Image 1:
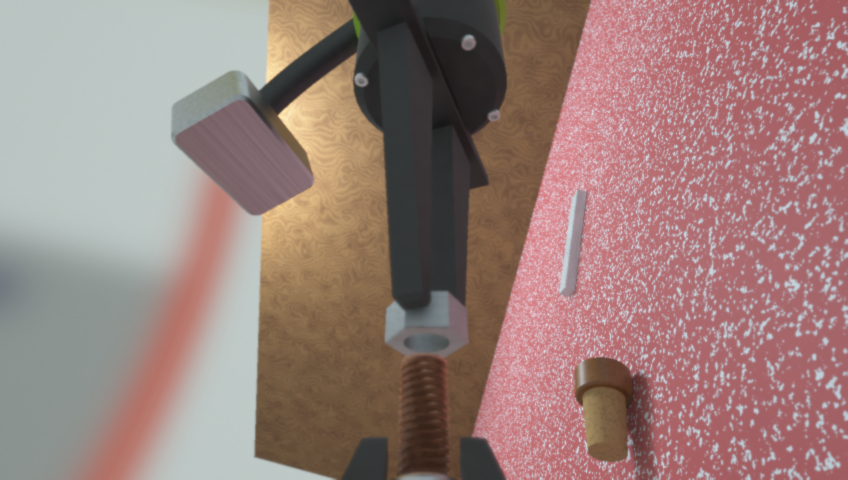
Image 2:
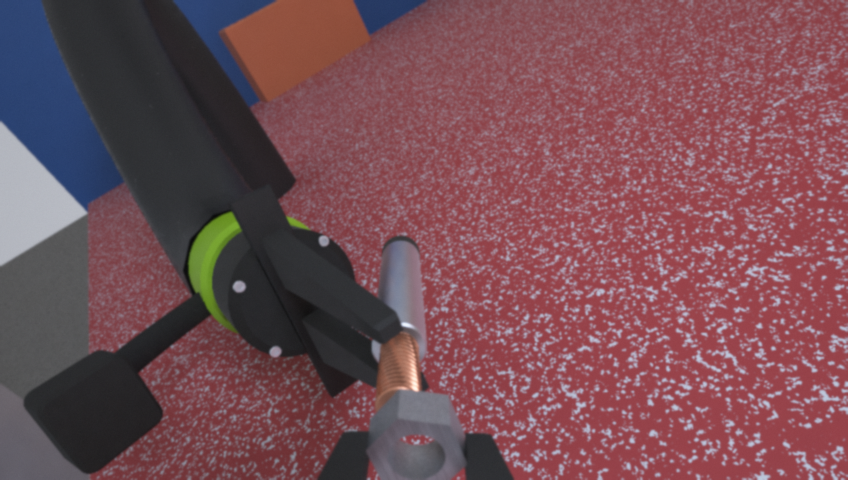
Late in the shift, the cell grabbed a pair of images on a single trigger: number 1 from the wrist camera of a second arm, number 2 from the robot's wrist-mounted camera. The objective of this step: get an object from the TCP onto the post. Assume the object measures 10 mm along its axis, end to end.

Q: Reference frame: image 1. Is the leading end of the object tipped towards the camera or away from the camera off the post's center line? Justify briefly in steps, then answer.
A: Leading end at x=426, y=343
10 mm back along its center line: x=426, y=309
If it were straight, that would be at x=426, y=310
The difference has a component of 0.8 px towards the camera
At about 1.83 px/mm, that's 0.8 / 1.83 = 0.4 mm
Its rear end leans asin(0.4 / 10) = 2° that way, so its leading end points away from the camera
Answer: Away

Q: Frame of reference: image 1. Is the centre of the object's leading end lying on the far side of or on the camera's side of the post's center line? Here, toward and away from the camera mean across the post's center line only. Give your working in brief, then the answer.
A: Image 1: leading end at x=426, y=343, post at x=424, y=362
Image 2: leading end at x=417, y=424, post at x=398, y=407
Let g be the gap along the axis, d the offset away from image 1's camera, and s the offset to the right in image 1
s ≈ 0.7 mm
In image 1 it looks 4.9 mm out along the axis: 0.91 g - 0.41 d = 4.9
In image 2 it looks 4.4 mm across the axis (right is positive): 0.93 d + 0.37 s = 4.4
Solving: g = 7.4 mm, d = 4.5 mm
Answer: Far side

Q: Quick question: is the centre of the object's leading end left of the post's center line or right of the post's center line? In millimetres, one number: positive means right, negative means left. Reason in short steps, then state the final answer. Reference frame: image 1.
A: Leading end at x=426, y=343, post at x=424, y=362
Gap along the axis ≈ 7.4 mm
Pushed straight on, it lands at x=426, y=369
Its miss has a component of 2.7 px right
Scale that way ≈ 3.97 px/mm
Offset = 2.7 / 3.97 = 0.7 mm
Answer: 0.7

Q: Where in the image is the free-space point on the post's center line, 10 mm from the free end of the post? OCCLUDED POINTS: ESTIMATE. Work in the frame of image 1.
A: x=424, y=326

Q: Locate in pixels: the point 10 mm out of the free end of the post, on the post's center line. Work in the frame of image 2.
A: x=398, y=435

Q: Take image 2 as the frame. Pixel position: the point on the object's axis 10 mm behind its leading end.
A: x=416, y=456

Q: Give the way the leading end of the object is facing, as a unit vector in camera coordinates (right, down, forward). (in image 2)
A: [0.00, -0.35, 0.94]

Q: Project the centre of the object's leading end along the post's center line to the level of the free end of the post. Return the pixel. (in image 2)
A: x=416, y=403
